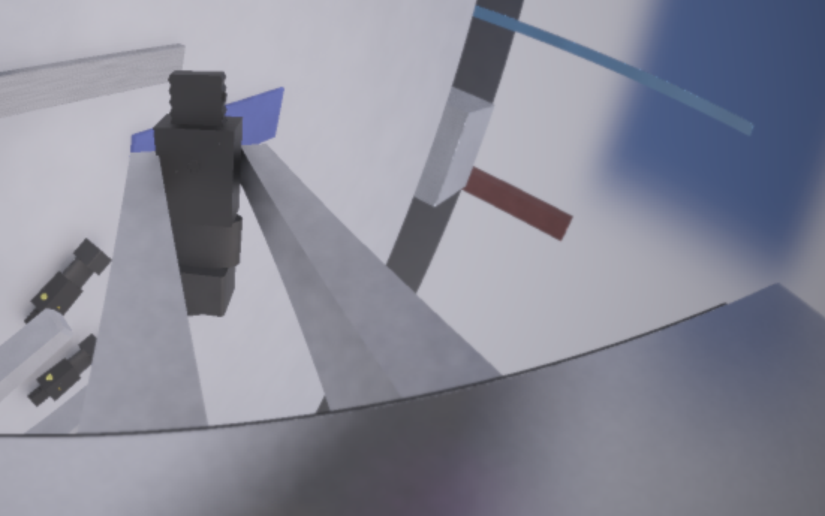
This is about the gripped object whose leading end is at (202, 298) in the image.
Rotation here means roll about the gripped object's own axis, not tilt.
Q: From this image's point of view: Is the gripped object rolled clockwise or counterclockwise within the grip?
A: clockwise
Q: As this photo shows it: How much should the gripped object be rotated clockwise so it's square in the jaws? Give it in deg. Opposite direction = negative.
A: -21
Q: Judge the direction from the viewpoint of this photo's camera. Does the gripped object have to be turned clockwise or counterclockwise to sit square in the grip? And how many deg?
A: 21 deg counterclockwise
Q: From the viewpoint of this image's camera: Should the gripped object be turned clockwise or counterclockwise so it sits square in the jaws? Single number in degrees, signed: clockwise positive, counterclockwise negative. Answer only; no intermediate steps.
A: -21
